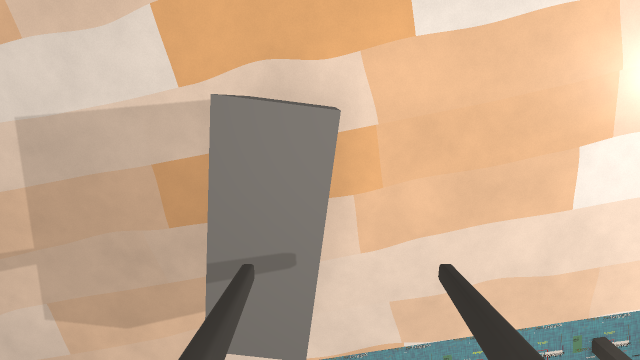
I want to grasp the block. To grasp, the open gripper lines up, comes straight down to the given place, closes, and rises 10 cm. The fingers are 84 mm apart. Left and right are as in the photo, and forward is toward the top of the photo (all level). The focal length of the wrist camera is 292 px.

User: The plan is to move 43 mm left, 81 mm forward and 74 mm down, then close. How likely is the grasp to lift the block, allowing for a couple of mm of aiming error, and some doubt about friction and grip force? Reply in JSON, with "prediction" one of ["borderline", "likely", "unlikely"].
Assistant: {"prediction": "unlikely"}

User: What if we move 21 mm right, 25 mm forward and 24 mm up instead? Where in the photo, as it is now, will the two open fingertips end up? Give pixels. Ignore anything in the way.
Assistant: (292, 248) and (531, 248)

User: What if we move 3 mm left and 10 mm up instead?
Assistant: (242, 284) and (441, 284)

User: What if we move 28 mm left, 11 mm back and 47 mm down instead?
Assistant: (227, 244) and (361, 244)

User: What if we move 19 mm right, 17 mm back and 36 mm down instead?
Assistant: (301, 263) and (444, 263)

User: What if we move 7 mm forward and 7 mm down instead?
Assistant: (256, 249) and (435, 249)

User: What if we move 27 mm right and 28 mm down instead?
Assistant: (315, 242) and (469, 242)

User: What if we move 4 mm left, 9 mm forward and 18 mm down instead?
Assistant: (252, 235) and (418, 235)
